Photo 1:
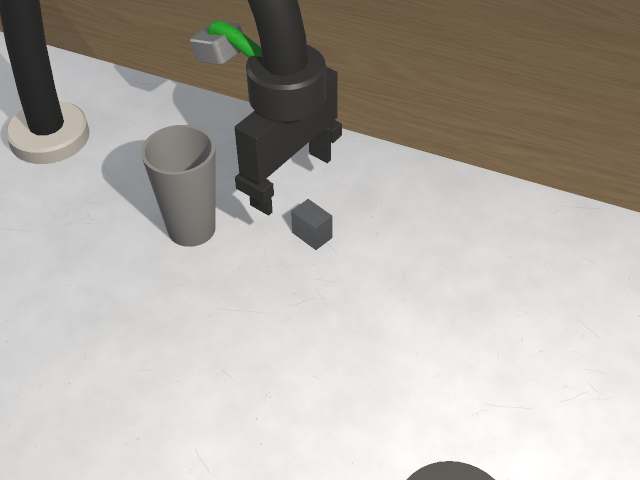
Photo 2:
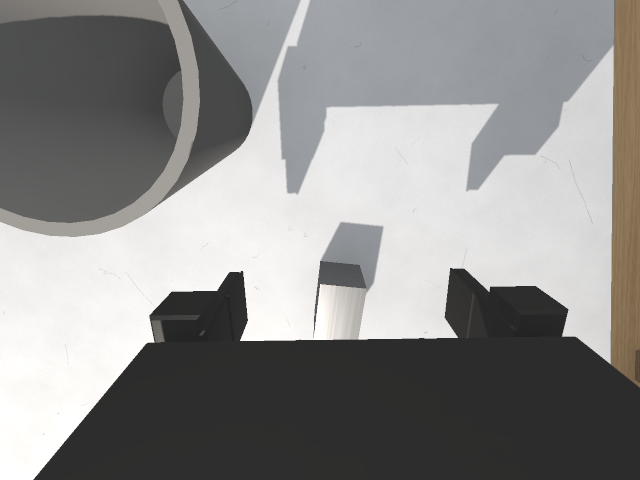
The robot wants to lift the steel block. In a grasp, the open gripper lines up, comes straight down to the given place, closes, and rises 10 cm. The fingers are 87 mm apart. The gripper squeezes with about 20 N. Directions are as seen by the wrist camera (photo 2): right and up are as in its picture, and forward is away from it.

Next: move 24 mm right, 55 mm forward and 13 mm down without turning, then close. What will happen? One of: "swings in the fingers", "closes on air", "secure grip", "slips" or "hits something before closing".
secure grip

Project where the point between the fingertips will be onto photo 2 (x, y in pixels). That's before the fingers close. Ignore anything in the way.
(379, 301)

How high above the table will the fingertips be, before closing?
11 mm

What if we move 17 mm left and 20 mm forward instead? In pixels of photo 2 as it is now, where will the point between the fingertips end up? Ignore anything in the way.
(307, 288)

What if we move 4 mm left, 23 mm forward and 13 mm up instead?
(335, 261)

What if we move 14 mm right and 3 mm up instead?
(378, 288)
